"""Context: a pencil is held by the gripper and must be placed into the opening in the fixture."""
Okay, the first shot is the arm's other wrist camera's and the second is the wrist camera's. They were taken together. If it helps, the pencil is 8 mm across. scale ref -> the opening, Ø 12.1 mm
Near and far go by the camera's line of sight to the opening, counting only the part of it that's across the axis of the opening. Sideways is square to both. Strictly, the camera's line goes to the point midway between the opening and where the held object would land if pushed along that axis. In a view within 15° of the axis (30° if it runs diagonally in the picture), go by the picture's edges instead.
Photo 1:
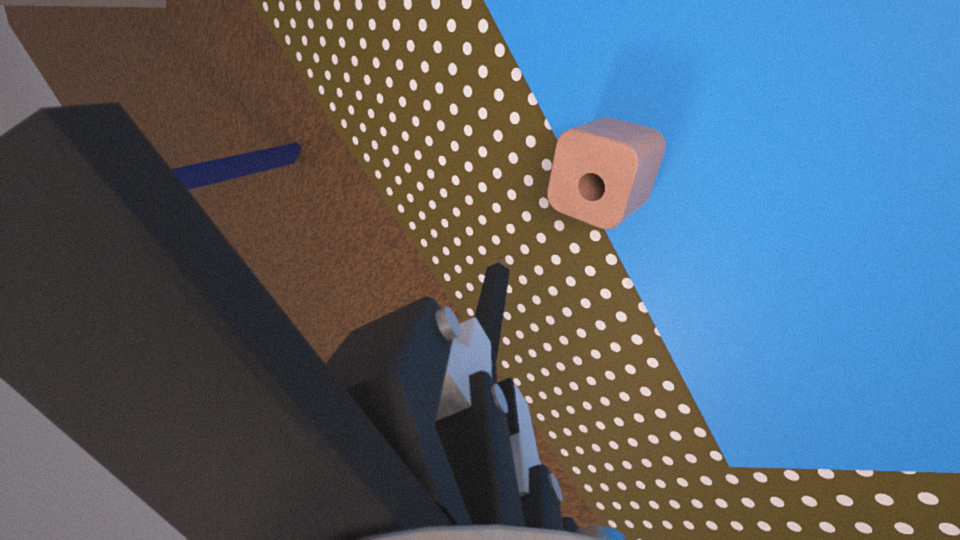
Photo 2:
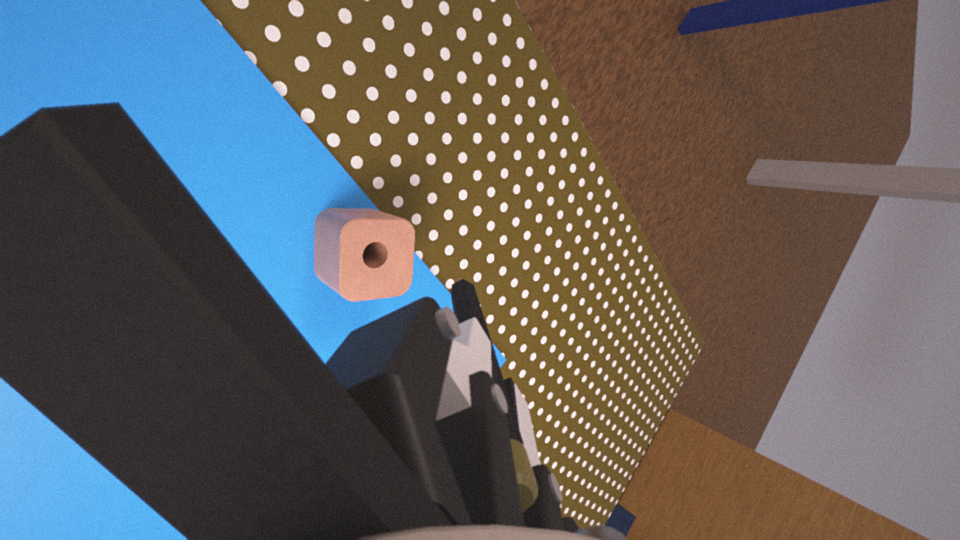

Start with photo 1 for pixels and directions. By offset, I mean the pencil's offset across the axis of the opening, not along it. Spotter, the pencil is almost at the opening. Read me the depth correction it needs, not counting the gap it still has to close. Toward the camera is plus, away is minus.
+4 mm

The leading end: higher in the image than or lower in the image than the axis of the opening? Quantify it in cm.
lower, 0.5 cm

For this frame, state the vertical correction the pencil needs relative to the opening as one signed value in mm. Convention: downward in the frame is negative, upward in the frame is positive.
+5 mm

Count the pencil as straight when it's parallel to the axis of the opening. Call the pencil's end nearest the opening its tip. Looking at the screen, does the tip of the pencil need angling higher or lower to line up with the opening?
Lower

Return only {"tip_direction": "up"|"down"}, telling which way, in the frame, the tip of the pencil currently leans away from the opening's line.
{"tip_direction": "up"}

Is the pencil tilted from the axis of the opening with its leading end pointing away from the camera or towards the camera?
away

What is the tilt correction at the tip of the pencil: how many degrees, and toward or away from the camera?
25° toward the camera
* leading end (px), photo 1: (501, 257)
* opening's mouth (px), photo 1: (591, 187)
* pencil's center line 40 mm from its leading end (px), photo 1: (487, 327)
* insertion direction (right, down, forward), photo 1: [0.61, -0.39, 0.69]
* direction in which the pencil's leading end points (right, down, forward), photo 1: [0.13, -0.46, 0.88]
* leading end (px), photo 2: (459, 277)
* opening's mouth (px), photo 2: (375, 255)
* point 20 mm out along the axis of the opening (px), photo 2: (396, 265)
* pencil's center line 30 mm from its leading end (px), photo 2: (468, 316)
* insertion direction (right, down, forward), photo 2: [-0.61, -0.24, 0.75]
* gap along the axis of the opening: 6.4 cm
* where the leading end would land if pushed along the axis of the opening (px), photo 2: (374, 241)
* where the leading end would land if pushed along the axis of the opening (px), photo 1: (589, 201)

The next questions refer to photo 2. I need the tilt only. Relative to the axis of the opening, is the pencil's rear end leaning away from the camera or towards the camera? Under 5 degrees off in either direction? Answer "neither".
towards

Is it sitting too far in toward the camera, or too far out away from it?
Too far in toward the camera
